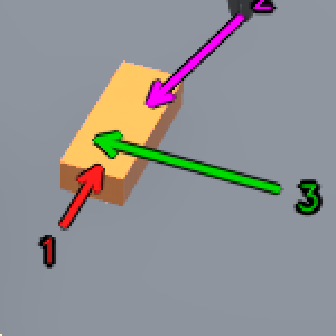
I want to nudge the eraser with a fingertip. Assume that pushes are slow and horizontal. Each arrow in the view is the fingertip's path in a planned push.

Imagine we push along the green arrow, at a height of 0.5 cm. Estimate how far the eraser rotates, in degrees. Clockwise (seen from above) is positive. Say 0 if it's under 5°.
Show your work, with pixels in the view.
The push goes from (277, 189) to (98, 139).
In the view, it goes mostly left.
The center of mass is at (122, 132).
The push's line passes below the center of mass.
Pushing left, below the center of mass, turns it clockwise.
Answer: 36
